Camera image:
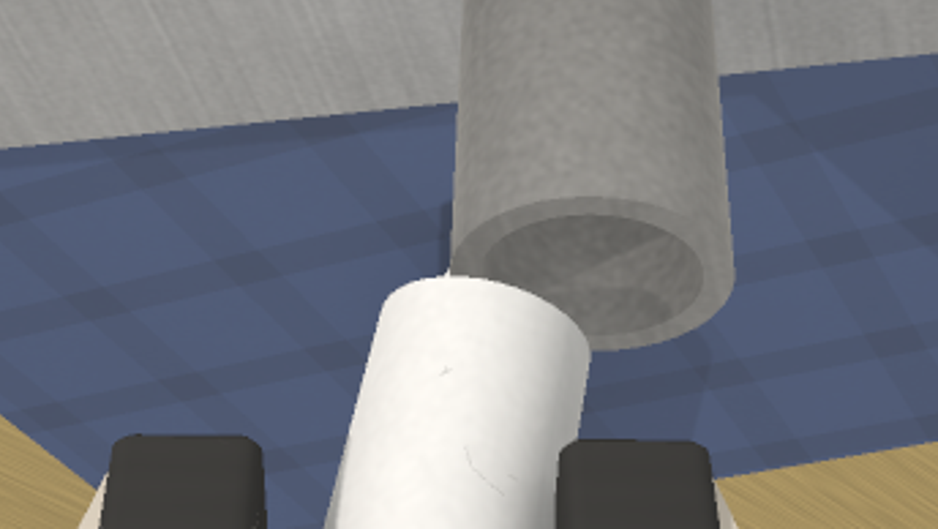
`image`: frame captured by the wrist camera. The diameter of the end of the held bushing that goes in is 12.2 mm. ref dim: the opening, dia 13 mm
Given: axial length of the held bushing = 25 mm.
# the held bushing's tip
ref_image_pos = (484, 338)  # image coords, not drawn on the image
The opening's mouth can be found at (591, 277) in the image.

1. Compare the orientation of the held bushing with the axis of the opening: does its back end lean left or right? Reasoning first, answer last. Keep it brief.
Tip at (484, 338)
10 mm back along its center line: (448, 504)
If it were straight, that would be at (479, 510)
The difference has a component of 30.7 px left
At about 18.89 px/mm, that's 30.7 / 18.89 = 1.6 mm
Its back end leans asin(1.6 / 10) = 9° that way, so its tip points right
Answer: Left
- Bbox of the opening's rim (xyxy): [480, 214, 703, 335]
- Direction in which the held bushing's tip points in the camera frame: [0.22, -0.66, 0.72]
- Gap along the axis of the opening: 4.1 mm
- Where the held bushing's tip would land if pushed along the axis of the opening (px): (486, 274)
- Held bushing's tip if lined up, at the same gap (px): (592, 342)
